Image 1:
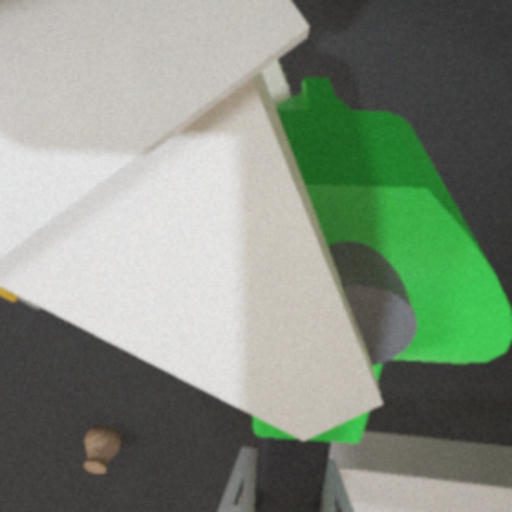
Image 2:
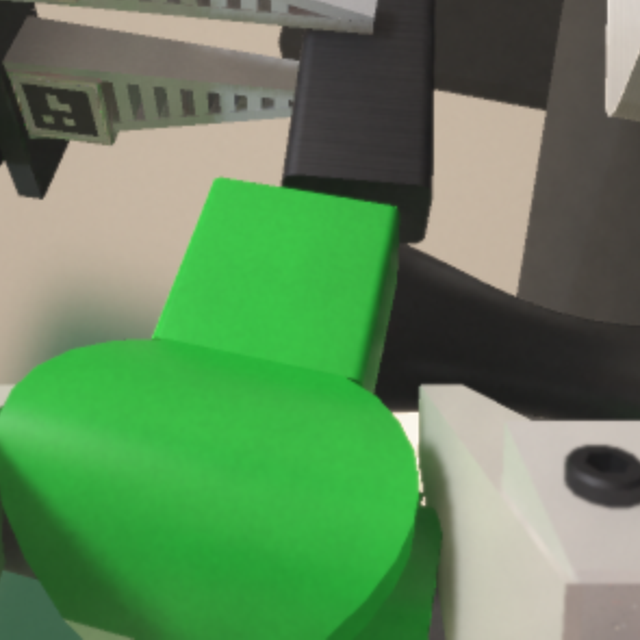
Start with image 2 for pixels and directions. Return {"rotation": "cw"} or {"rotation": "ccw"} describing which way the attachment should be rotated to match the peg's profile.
{"rotation": "cw"}
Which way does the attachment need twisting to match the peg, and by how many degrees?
Clockwise, 3.4°
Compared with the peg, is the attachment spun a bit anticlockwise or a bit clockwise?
anticlockwise
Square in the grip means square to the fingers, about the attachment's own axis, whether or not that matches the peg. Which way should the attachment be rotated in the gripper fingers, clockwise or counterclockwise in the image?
Clockwise
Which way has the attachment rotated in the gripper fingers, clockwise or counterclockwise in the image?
Counterclockwise
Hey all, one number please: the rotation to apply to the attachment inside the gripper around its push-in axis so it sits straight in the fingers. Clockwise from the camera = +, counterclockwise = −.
3.3°
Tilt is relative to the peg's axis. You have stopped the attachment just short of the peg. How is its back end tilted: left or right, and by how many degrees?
Left, 8.0°
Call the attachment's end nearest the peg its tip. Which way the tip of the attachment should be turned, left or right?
It should be turned to the left.
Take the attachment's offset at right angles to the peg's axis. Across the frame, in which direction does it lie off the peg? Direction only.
left
